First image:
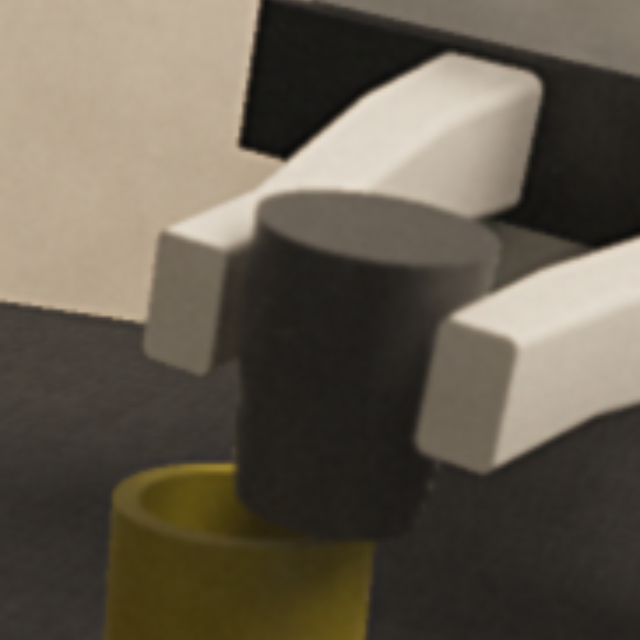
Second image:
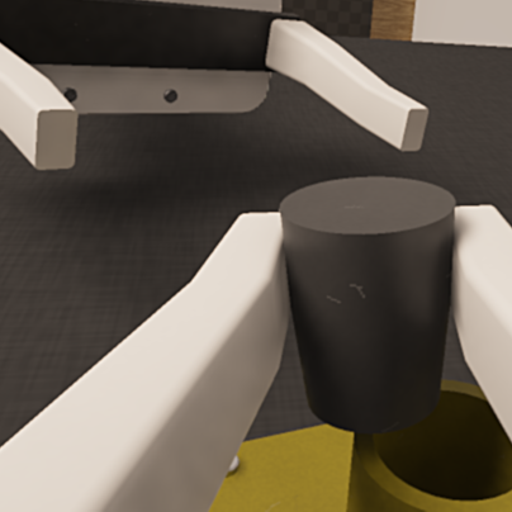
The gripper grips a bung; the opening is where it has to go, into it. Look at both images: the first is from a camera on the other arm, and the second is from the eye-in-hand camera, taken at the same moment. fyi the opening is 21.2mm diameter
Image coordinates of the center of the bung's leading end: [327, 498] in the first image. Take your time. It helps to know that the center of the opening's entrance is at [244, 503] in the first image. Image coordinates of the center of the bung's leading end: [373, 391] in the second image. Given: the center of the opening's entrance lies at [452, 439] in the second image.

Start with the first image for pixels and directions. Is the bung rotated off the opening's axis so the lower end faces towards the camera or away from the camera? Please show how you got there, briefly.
If it were straight, the bung would be seen about 72° from end-on
It's seen about 66° from end-on
Its upper end leans 72 - 66 = 6° towards the camera, so its lower end points away from the camera
Answer: away
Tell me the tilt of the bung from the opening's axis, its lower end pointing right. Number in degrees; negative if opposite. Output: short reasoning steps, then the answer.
Lower end at [327, 498]
20 mm back along its center line: [363, 299]
If it were straight, that would be at [347, 291]
The difference has a component of 16.6 px right
At about 11.07 px/mm, that's 16.6 / 11.07 = 1.5 mm
Its upper end leans asin(1.5 / 20) = 4° that way, so its lower end points left
Answer: -4
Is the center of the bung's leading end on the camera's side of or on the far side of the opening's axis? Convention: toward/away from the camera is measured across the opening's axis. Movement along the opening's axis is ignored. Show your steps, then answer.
The first image: lower end at [327, 498], opening at [244, 503]
The second image: lower end at [373, 391], opening at [452, 439]
Let g be the gap along the axis, d the offset away from the first image's camera, and s the offset to the right in the first image
s ≈ 7.9 mm
In the first image it looks 1.1 mm out along the axis: 0.95 g + 0.31 d - 0.01 s = 1.1
In the second image it looks 4.0 mm out along the axis: 0.78 g - 0.48 d - 0.4 s = 4.0
Solving: g = 4.0 mm, d = -8.4 mm
Answer: camera's side
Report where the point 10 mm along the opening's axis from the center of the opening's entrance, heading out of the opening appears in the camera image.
[252, 407]
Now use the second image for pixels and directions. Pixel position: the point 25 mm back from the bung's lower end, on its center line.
[368, 217]
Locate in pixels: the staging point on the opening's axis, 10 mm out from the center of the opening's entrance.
[461, 375]
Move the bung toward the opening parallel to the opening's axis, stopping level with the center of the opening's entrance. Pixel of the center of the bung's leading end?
[371, 416]
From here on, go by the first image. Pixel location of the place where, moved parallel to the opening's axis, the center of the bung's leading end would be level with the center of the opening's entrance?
[323, 538]
